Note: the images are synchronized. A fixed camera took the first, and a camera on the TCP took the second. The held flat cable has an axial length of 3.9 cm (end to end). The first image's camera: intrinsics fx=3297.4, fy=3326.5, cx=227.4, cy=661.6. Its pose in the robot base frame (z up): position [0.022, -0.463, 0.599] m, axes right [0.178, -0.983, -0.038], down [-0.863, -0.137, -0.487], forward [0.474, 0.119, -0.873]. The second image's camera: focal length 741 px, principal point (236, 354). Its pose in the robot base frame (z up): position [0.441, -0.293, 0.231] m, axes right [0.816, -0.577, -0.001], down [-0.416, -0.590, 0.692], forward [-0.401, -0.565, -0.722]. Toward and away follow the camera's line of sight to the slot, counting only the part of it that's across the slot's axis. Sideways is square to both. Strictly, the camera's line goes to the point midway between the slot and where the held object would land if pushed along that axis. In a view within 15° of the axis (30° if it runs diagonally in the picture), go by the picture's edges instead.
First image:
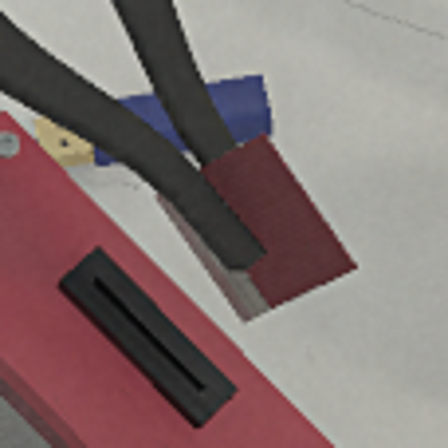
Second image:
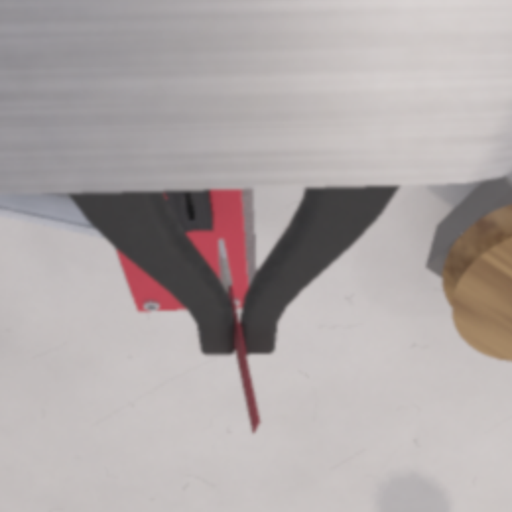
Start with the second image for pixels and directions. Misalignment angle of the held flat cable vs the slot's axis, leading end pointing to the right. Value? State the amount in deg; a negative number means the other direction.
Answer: -11
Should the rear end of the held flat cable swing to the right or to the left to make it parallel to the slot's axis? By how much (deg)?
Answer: Left, 11 degrees
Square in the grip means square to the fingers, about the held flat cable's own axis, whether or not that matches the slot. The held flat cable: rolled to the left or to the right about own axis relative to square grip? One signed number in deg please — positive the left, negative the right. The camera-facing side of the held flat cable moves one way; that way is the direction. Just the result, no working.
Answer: -1
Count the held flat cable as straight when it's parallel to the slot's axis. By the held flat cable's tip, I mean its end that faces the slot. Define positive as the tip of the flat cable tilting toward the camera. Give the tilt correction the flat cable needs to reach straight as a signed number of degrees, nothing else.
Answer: -15
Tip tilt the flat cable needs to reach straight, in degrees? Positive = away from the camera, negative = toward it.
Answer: +15°
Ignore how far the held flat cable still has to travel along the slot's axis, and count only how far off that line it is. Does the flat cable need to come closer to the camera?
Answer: No.
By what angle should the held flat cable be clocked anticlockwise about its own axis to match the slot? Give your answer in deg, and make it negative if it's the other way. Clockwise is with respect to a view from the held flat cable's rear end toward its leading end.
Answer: 2
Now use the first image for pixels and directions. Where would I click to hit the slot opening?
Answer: (149, 334)
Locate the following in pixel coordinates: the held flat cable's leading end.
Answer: (200, 258)
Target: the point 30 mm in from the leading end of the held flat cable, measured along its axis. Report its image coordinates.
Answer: (285, 214)
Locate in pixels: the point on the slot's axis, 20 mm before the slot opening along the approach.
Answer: (171, 297)
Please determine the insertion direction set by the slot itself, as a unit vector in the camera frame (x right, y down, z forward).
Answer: [-0.22, 0.25, 0.94]
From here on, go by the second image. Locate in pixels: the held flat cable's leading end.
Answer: (221, 260)
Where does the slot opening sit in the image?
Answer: (185, 185)
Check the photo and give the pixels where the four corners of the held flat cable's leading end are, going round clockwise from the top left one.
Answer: (218, 240), (223, 239), (223, 278), (219, 279)
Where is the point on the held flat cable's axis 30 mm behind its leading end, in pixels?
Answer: (248, 389)
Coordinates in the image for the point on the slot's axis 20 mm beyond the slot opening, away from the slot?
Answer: (184, 254)
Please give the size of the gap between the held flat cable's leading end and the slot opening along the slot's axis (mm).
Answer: 22.9 mm
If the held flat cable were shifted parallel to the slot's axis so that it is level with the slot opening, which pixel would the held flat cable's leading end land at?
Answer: (220, 180)
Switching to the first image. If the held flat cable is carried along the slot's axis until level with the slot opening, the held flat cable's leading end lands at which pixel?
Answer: (174, 302)
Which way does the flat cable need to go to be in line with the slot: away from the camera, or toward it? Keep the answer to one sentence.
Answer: It needs to go toward the camera.
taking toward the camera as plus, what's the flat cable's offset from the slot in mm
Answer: -8.5 mm
